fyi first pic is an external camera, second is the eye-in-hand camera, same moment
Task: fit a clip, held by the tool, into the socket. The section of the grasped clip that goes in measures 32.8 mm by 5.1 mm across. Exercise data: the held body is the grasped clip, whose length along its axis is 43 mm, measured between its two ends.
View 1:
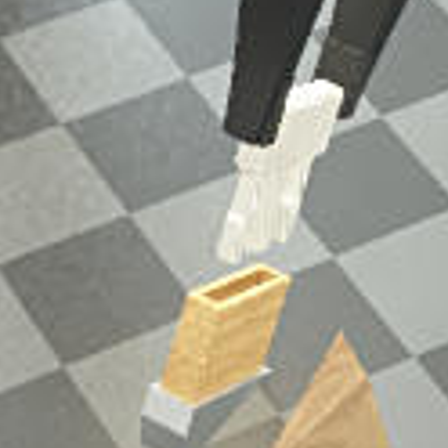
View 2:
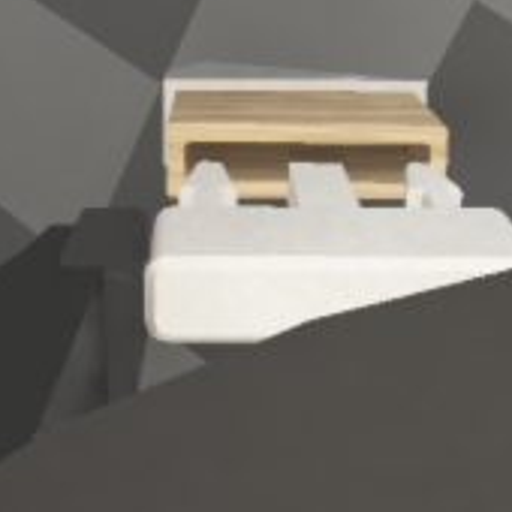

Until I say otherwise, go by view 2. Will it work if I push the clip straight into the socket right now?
Yes. It's lined up and straight, so guide it straight in.
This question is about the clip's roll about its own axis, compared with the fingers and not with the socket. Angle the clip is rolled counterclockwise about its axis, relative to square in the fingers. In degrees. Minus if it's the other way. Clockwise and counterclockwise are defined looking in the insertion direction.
0
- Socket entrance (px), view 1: (240, 285)
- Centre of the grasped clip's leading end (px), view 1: (252, 248)
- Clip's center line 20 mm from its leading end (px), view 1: (274, 177)
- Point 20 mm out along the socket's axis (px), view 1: (262, 215)
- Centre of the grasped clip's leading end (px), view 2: (314, 182)
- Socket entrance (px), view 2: (308, 162)
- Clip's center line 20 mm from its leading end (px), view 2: (328, 228)
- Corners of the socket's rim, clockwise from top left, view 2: (184, 141), (431, 143), (429, 183), (184, 181)
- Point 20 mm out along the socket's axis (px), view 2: (320, 202)
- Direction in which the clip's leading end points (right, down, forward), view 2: [-0.01, -0.28, 0.96]
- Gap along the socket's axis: 11 mm
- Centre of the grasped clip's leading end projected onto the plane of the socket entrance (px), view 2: (308, 162)
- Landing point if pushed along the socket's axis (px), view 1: (240, 285)
